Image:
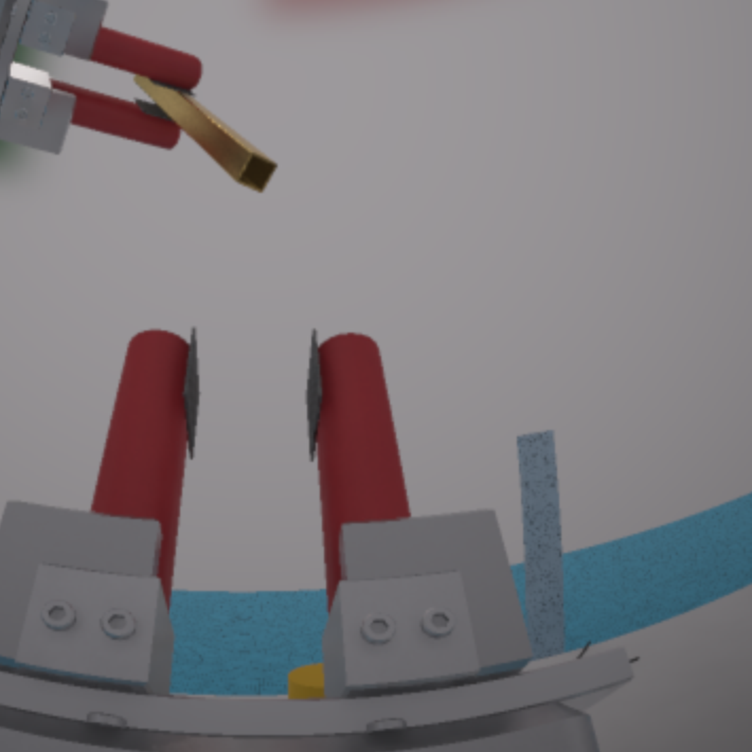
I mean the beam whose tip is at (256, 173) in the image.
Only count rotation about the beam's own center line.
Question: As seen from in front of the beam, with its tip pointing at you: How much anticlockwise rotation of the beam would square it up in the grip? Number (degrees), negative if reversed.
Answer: +10.3

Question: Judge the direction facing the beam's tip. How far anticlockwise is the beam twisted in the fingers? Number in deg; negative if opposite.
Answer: -10.3

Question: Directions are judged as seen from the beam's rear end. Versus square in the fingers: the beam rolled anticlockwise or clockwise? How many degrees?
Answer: 10.3 deg anticlockwise
